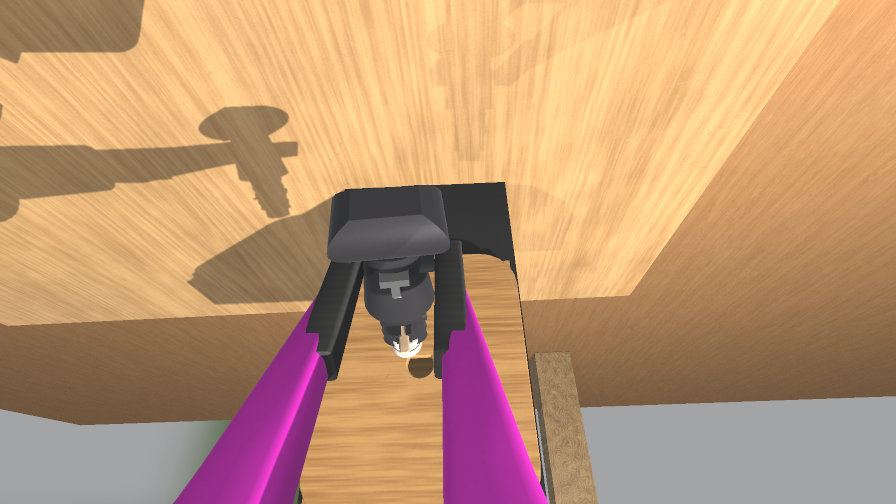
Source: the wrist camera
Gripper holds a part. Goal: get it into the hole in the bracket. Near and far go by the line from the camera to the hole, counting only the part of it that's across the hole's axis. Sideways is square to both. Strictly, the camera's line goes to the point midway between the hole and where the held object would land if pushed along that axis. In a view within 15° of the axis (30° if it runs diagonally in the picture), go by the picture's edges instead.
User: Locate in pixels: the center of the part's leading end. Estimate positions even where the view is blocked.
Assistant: x=406, y=344

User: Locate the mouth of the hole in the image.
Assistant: x=420, y=363

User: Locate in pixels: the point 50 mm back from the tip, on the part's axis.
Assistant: x=393, y=256

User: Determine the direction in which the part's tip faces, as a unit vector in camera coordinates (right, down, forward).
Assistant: [0.00, 0.66, 0.76]

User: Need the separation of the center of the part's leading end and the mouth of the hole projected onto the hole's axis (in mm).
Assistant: 29.5 mm

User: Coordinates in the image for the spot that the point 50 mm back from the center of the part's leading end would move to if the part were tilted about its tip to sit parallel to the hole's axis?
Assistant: x=382, y=279

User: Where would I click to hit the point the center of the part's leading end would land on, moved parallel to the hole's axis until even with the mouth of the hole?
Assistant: x=415, y=367

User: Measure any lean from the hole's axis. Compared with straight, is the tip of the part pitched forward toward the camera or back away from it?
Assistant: The tip is pitched forward toward the camera.

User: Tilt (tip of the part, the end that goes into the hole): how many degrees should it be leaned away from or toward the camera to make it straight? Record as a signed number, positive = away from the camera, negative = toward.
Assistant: 7°

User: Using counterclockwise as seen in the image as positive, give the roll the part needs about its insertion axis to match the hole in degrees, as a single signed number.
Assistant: -6

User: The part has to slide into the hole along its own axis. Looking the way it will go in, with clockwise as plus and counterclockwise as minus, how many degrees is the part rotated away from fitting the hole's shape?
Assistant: -6°

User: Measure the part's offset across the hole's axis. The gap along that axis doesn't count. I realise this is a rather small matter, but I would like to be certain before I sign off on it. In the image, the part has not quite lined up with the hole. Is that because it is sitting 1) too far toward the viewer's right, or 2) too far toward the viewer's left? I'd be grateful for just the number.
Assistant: 2

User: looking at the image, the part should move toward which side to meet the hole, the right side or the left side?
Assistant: the right side

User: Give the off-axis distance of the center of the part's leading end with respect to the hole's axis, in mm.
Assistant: 2.6 mm
